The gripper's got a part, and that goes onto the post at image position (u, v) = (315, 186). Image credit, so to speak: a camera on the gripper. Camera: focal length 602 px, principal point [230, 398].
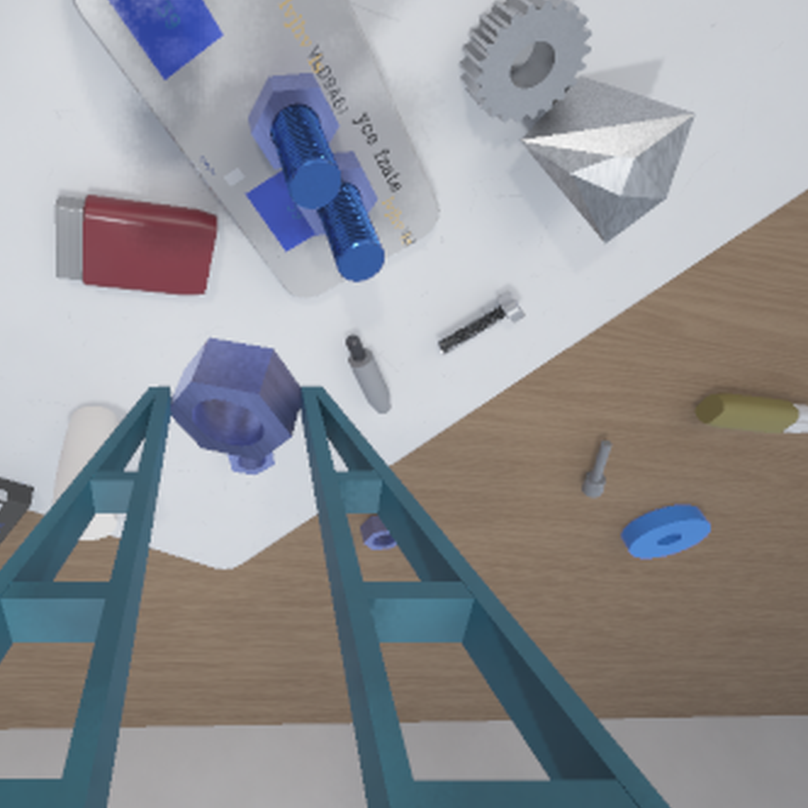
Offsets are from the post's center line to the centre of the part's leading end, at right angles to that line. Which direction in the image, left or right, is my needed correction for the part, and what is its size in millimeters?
Right, 22.1 mm

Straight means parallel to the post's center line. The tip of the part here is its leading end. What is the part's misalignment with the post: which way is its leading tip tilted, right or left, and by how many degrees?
Right, 21 degrees

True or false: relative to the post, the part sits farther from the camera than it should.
True

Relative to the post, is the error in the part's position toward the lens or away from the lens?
Away from the lens
